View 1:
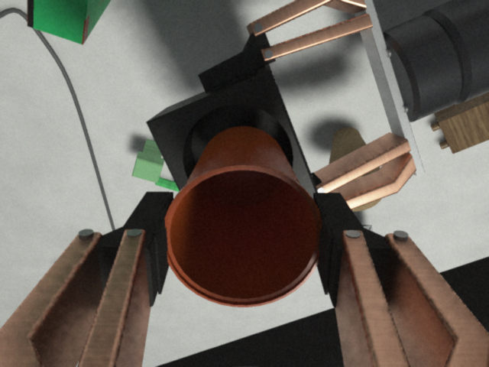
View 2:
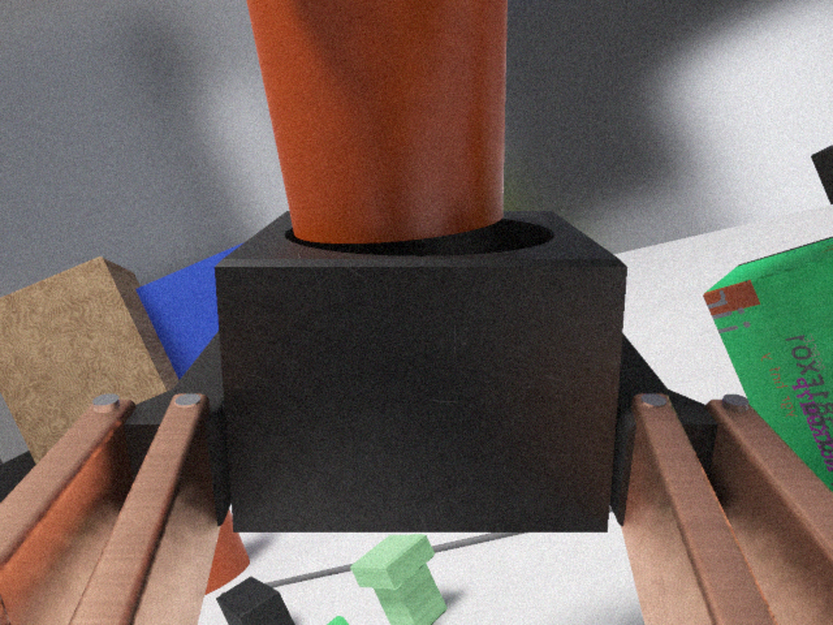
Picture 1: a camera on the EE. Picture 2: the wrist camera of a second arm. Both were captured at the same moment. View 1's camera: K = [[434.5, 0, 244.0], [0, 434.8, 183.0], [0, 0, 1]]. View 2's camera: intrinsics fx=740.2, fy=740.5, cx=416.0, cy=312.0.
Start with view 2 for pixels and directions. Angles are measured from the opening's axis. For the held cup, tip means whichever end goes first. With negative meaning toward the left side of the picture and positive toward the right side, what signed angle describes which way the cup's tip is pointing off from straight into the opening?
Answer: +4.8°
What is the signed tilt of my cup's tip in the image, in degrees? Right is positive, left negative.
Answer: 4.8°
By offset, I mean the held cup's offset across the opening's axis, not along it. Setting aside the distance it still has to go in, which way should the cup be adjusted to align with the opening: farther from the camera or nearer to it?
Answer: Farther
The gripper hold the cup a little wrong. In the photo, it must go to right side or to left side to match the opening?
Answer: Right side
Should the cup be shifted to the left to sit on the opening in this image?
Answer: No
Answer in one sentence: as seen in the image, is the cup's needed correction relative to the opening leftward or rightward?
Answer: Its needed correction is rightward.
